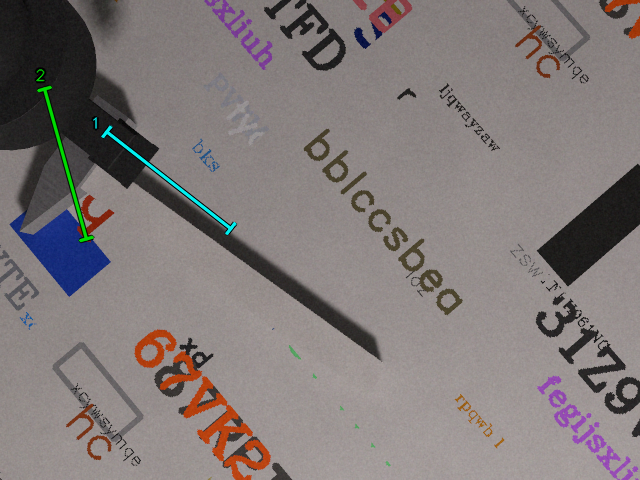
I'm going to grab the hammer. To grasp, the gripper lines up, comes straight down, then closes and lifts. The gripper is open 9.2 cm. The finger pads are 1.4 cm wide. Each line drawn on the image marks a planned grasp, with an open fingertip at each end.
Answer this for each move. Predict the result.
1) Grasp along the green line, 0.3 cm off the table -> It's held firmly, and lifts cleanly.
